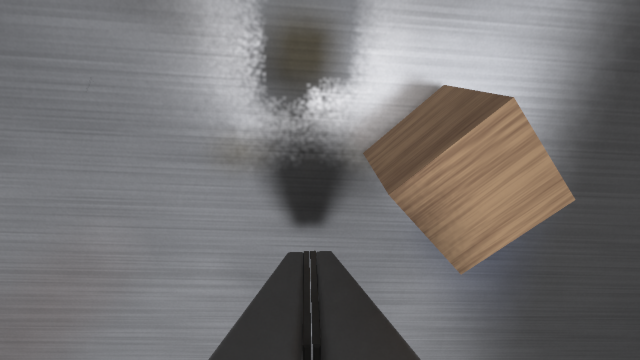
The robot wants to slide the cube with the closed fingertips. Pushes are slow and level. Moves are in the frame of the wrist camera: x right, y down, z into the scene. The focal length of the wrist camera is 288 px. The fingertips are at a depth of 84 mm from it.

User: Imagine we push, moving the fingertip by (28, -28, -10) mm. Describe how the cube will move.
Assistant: It slides, and turns clockwise by about 40° (seen from above).

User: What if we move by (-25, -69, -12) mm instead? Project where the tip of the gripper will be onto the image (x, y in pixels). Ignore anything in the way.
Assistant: (207, 9)

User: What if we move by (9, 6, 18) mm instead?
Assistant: (338, 270)

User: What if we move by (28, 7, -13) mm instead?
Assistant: (418, 311)

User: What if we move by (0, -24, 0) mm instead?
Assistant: (310, 186)
